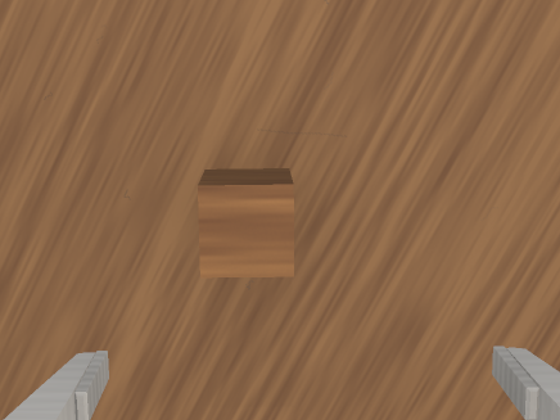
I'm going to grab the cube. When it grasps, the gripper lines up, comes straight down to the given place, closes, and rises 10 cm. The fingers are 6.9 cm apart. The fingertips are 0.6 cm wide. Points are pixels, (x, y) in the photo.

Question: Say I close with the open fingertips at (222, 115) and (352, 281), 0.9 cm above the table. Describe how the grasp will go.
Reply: It slips out as the fingers close.
